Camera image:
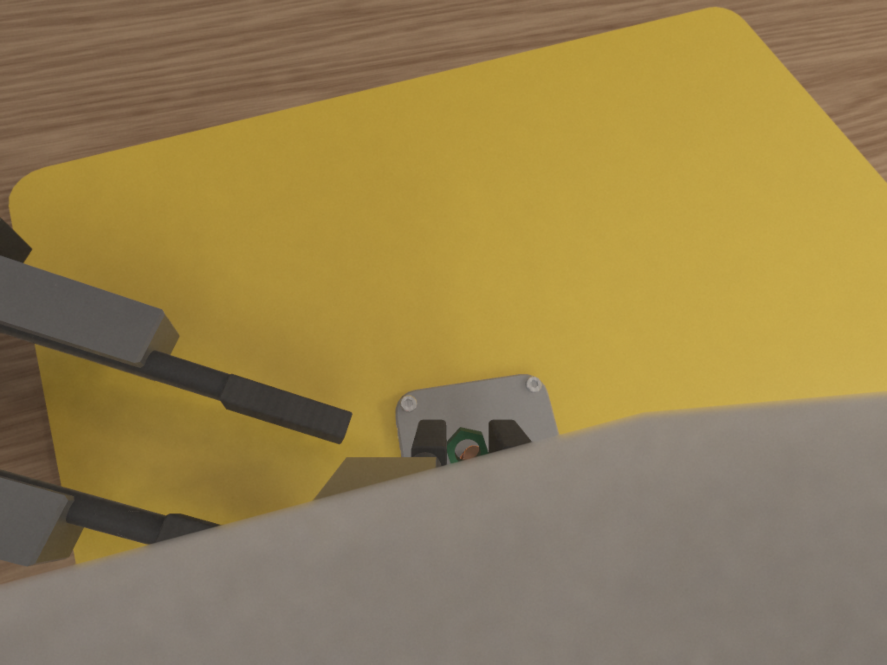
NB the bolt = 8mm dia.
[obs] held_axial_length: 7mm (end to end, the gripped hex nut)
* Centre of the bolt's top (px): (474, 456)
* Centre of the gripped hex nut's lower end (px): (466, 447)
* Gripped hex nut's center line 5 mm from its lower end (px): (467, 451)
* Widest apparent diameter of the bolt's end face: 23 px
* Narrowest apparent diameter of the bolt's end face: 22 px
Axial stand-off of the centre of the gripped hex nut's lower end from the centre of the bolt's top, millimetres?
Unclear from nearly end-on: roughly 0 to 12 mm. A look from the side would settle it.
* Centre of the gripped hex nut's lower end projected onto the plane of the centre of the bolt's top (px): (464, 450)
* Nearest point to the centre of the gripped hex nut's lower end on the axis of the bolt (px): (476, 454)
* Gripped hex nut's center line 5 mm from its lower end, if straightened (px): (468, 444)
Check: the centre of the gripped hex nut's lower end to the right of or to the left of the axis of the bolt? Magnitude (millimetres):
Left, 3.4 mm
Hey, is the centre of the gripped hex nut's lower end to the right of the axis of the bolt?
No
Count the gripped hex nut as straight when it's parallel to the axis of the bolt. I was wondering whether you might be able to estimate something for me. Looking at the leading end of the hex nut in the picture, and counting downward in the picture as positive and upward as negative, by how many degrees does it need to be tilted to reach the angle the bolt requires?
+23°
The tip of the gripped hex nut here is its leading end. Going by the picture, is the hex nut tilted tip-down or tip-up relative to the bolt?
tip-up
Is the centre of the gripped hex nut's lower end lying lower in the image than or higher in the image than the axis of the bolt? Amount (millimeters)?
Higher, 2.1 mm
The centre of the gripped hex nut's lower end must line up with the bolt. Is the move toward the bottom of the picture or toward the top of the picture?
Down
